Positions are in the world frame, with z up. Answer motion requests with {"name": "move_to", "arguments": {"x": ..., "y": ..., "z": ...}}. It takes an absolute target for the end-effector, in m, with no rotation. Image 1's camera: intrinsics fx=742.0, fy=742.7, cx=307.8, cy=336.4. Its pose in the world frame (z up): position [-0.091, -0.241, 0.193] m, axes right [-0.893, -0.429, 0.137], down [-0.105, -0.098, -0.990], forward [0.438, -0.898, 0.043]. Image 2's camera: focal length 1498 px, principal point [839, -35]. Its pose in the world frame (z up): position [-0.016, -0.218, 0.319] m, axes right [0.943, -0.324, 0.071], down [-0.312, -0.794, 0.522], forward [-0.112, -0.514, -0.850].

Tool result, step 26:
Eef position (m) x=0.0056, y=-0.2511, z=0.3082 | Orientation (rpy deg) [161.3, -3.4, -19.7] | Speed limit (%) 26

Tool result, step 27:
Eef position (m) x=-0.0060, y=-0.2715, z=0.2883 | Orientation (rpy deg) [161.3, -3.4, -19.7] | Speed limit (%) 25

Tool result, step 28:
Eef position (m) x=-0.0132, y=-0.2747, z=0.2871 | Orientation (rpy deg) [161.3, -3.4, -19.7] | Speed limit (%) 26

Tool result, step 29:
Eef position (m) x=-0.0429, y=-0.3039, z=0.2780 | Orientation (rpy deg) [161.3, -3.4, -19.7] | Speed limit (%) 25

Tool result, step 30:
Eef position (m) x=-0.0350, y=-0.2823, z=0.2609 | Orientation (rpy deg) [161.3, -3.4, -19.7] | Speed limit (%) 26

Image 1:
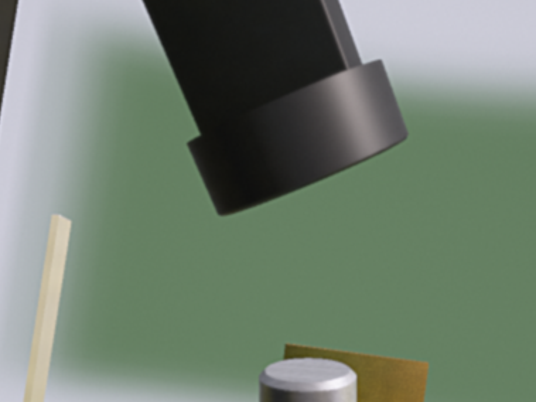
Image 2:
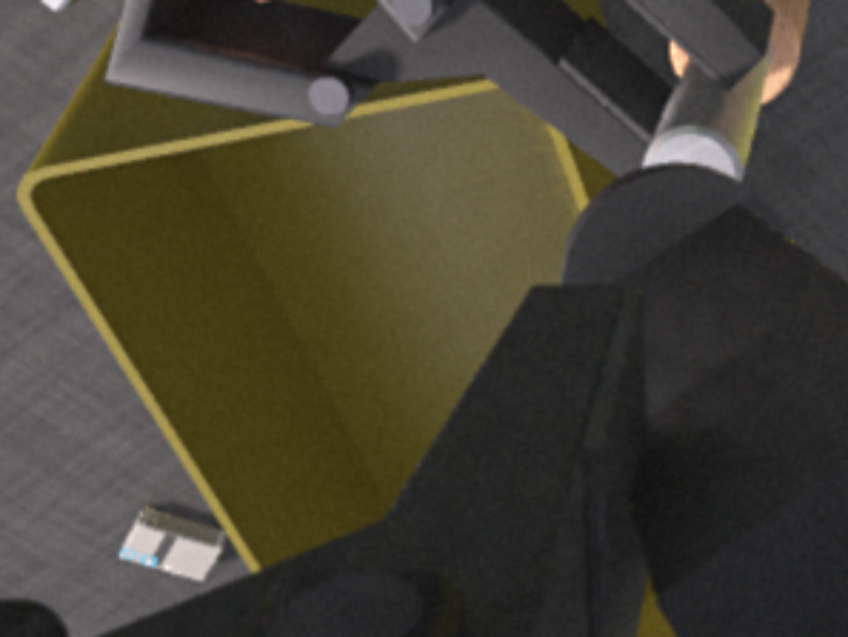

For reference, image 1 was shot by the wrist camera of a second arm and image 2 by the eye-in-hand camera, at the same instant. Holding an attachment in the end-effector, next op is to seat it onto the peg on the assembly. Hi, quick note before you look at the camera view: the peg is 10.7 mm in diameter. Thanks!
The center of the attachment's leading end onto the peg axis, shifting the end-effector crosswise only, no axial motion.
{"name": "move_to", "arguments": {"x": -0.0353, "y": -0.2804, "z": 0.2603}}
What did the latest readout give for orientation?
[161.3, -3.4, -19.7]
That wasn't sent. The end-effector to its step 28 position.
{"name": "move_to", "arguments": {"x": -0.0132, "y": -0.2747, "z": 0.2871}}
